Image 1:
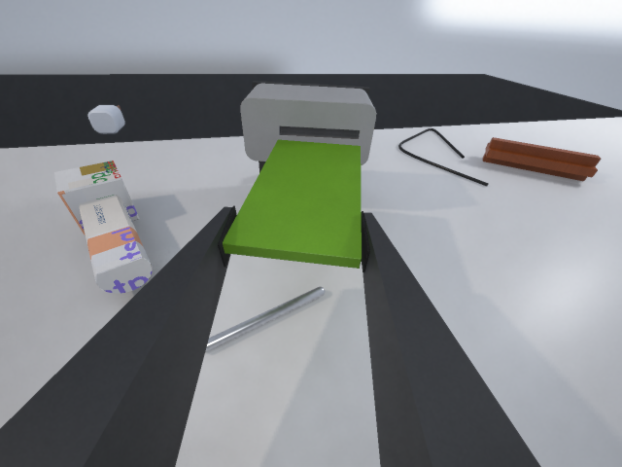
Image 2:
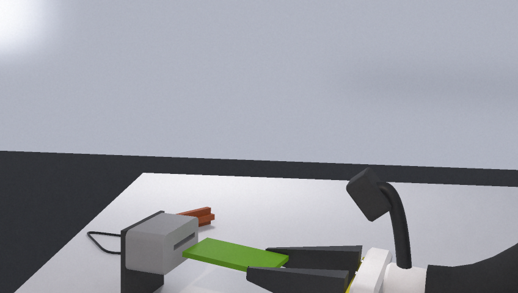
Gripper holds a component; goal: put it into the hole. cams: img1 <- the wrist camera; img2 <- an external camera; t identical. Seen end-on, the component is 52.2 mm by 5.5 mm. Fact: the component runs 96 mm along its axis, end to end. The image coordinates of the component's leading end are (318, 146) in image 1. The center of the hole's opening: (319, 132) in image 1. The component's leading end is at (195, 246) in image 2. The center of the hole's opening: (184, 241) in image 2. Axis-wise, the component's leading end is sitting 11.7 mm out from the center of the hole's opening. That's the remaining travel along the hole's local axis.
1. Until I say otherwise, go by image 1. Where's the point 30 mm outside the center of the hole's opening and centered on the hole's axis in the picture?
(318, 151)
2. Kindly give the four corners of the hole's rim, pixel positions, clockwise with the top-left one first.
(279, 126), (359, 130), (358, 139), (279, 135)
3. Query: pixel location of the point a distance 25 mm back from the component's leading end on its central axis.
(313, 165)
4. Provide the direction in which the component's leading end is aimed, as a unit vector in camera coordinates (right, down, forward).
[0.13, -0.66, 0.74]
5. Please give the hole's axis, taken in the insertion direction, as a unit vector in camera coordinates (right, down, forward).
[0.03, -0.64, 0.77]
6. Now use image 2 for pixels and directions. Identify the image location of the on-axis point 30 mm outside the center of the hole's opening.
(211, 244)
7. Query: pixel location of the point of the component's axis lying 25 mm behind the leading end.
(216, 251)
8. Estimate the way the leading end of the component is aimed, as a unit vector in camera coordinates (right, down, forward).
[-0.91, -0.14, 0.39]
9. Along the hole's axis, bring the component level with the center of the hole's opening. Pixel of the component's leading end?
(184, 245)
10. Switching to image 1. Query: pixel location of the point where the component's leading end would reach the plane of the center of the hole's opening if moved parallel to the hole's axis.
(318, 139)
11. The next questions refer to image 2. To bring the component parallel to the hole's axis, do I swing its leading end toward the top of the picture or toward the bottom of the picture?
Down
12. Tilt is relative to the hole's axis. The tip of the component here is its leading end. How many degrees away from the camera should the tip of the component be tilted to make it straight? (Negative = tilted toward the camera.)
-4.4°
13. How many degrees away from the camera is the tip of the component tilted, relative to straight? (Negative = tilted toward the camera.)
4.4°
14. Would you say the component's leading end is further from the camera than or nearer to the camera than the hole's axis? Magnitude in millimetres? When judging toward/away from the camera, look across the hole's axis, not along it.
2 mm further
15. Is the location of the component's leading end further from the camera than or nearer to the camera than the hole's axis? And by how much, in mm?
2 mm further
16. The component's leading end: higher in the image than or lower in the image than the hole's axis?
Lower
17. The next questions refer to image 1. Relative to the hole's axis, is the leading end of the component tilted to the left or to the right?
Right
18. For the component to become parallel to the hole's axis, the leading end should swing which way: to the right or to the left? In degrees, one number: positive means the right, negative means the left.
-5.7
